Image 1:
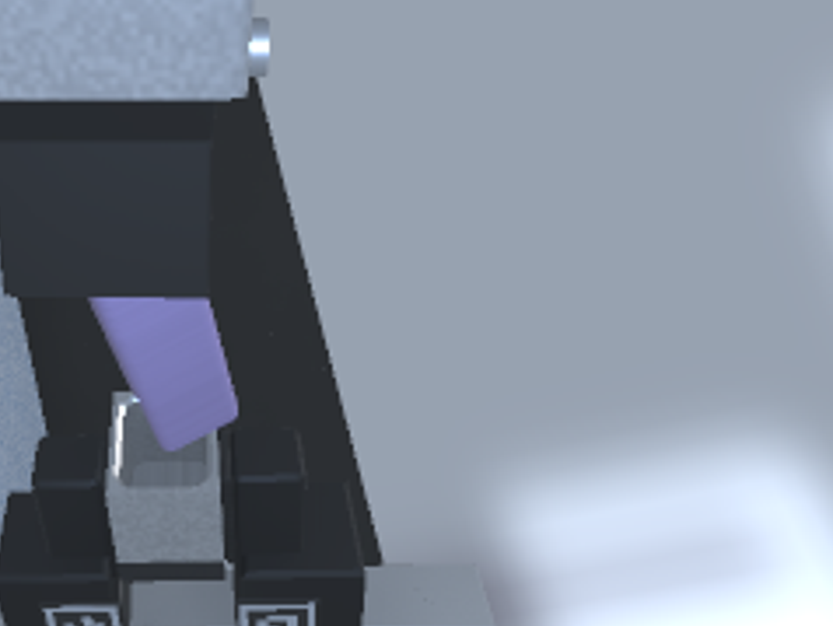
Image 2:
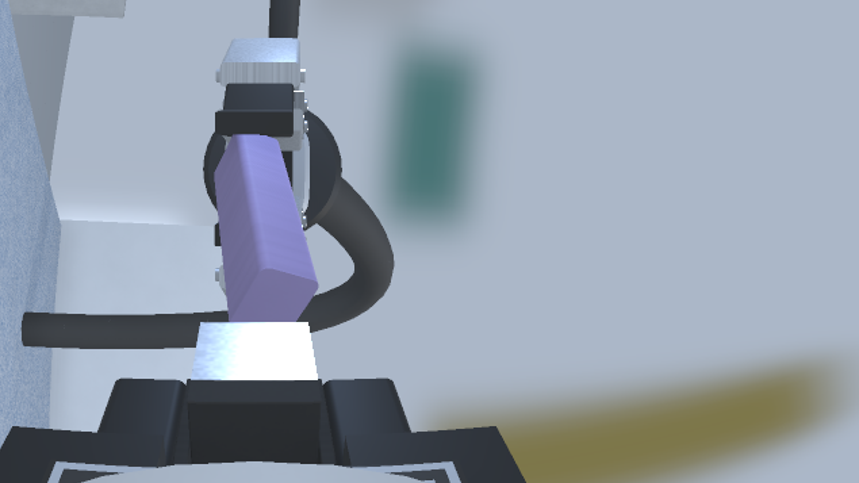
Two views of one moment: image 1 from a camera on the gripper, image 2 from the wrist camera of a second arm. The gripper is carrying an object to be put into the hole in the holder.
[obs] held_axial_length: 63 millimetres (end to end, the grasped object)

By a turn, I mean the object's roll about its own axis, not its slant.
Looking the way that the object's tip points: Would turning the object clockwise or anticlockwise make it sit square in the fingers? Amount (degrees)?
clockwise, 21 degrees
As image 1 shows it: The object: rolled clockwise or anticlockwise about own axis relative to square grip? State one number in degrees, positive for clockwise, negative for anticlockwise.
-21
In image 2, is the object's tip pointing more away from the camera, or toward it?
toward
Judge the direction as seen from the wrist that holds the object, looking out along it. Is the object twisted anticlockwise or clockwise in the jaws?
anticlockwise
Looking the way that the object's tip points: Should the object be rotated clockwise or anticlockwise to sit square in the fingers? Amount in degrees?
clockwise, 21 degrees
